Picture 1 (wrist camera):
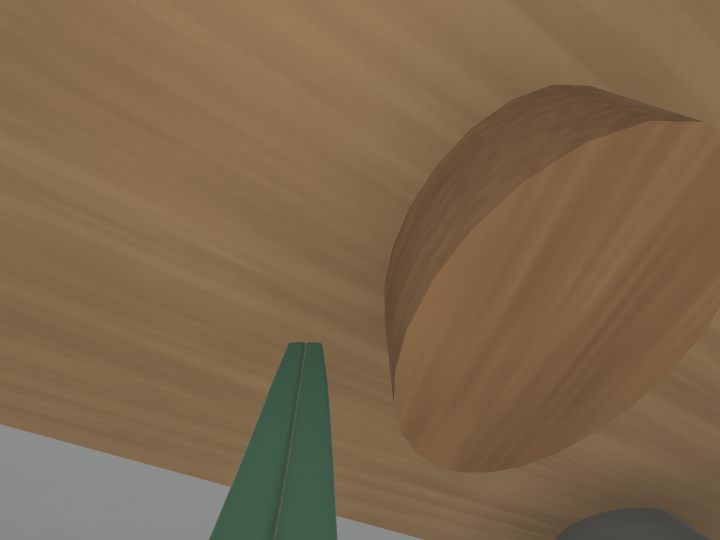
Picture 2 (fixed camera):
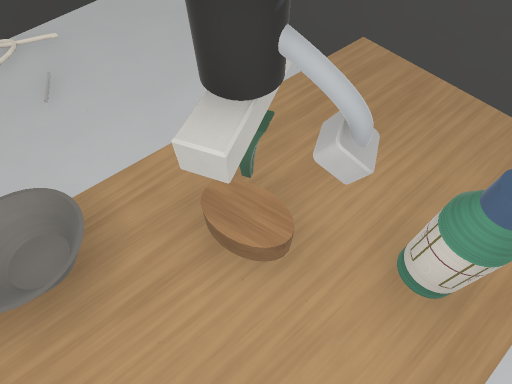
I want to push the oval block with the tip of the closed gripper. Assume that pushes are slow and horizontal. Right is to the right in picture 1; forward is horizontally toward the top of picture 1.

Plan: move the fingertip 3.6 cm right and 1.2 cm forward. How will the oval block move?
It slides along with almost no turn.

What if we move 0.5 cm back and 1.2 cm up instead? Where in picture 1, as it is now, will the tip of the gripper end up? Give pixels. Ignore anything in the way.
[303, 410]

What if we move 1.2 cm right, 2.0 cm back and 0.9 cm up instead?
[355, 436]

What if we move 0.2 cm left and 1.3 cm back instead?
[301, 390]

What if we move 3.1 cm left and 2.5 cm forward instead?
[144, 265]
